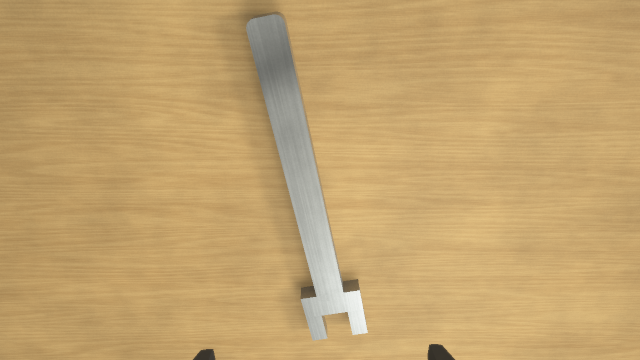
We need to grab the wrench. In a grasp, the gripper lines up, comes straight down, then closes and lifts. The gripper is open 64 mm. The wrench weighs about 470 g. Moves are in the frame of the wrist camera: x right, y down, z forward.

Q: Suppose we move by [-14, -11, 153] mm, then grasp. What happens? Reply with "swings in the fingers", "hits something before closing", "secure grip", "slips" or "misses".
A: secure grip

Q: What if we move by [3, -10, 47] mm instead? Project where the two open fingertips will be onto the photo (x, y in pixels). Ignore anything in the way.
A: [251, 280] and [405, 277]
